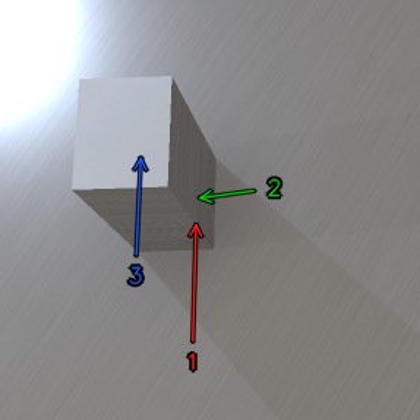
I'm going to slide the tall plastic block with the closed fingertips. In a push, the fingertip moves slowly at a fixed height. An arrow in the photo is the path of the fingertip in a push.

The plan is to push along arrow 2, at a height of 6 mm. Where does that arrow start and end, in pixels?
From [254, 190] to [200, 198]

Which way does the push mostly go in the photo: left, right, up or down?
left

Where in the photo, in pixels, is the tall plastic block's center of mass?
[153, 172]

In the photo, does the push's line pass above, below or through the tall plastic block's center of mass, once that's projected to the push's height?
Through it

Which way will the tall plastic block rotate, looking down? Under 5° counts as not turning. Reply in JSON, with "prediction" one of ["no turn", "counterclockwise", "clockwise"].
{"prediction": "no turn"}
